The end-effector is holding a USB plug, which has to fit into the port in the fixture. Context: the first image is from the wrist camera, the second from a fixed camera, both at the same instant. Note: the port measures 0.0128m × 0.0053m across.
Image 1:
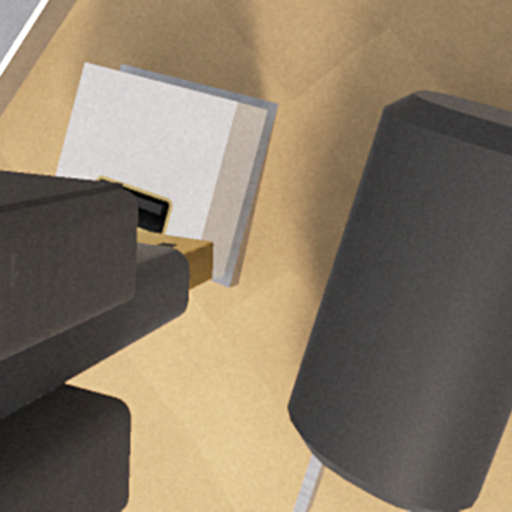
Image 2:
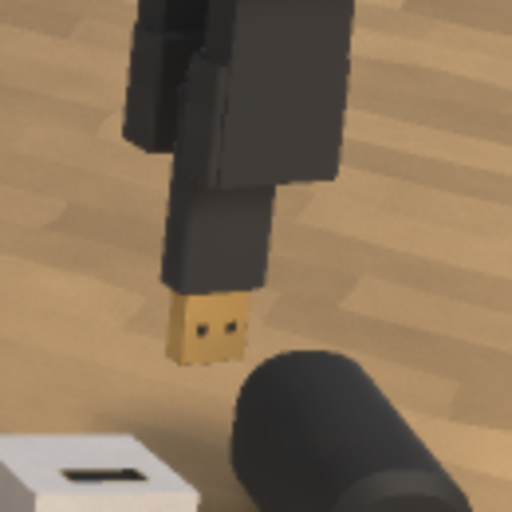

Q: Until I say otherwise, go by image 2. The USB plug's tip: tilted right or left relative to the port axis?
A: Left
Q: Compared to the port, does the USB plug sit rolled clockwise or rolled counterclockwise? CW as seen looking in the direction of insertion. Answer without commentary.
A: Counterclockwise
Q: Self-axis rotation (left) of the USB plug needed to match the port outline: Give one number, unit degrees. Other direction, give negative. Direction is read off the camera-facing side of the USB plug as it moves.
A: 12
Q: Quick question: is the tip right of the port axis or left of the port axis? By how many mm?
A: 14.3 mm right
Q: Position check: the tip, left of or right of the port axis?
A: Right
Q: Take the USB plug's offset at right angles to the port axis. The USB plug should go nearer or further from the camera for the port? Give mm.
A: Nearer, 5.9 mm.
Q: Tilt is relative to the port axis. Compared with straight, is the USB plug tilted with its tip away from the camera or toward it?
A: It's tilted with its tip away from the camera.
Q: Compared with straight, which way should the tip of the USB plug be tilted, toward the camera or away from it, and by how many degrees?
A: Toward the camera, 5°
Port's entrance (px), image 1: (129, 206)
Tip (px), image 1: (167, 253)
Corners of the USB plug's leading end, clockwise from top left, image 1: (124, 228), (214, 241), (213, 279), (123, 264)
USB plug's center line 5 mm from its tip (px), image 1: (148, 260)
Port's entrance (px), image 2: (103, 475)
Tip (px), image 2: (204, 358)
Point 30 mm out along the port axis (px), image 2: (115, 286)
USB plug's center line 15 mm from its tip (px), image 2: (214, 266)
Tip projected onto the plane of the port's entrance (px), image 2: (197, 475)
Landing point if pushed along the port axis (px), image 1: (221, 242)
